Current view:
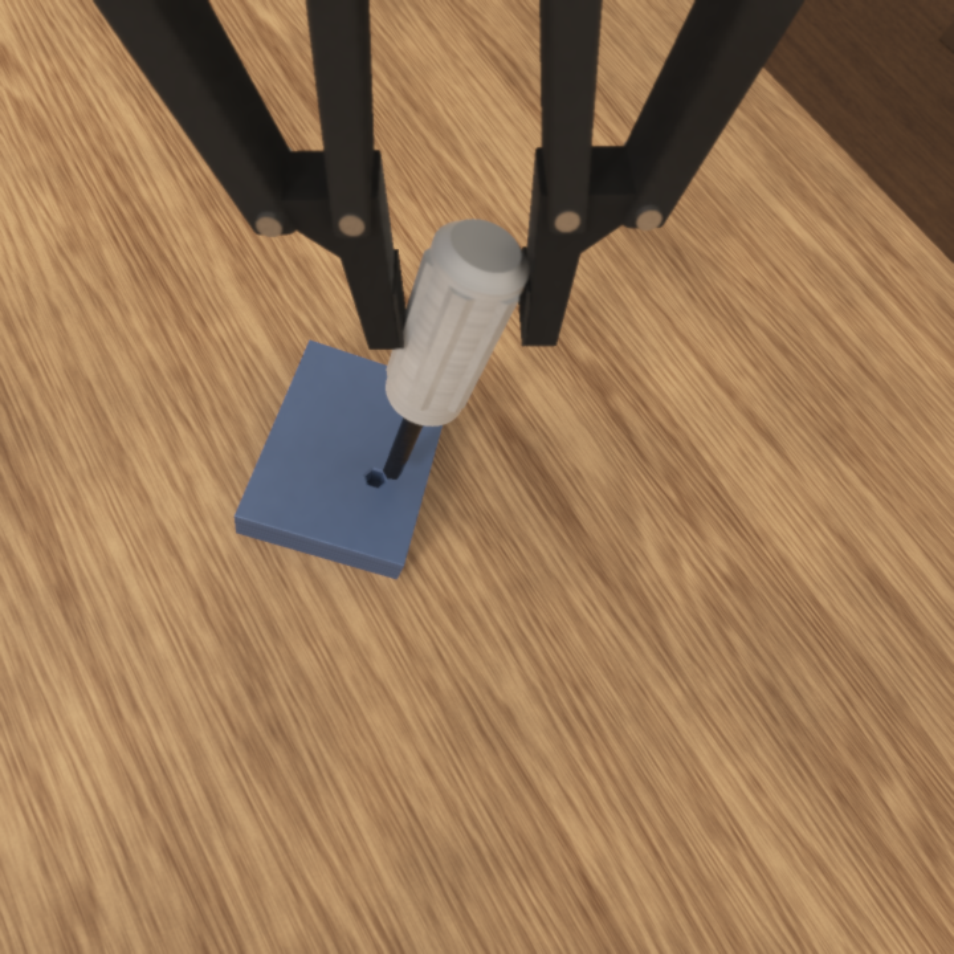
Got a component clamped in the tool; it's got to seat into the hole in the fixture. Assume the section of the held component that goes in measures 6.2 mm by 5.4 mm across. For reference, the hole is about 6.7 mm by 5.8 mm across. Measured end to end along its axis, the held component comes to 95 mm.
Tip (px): (392,472)
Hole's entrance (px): (375,477)
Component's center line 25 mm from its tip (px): (409,430)
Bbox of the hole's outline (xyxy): [366, 469, 385, 486]
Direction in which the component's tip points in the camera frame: [-0.31, 0.49, 0.82]
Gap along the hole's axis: 6.5 mm
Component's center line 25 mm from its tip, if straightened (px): (405,434)
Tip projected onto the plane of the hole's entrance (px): (388,481)
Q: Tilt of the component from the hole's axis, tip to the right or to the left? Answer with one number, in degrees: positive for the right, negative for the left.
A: -2
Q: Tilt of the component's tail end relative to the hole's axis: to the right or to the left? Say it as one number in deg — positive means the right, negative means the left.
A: 2
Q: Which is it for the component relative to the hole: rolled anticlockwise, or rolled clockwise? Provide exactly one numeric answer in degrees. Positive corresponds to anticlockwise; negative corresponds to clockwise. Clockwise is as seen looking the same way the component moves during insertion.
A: 13
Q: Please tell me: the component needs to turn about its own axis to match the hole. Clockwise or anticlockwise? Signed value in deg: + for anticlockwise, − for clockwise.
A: -13
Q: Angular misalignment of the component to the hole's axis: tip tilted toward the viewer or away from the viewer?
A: Toward
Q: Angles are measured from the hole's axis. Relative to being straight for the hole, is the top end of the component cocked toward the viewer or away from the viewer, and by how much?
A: Away from the viewer, 4°
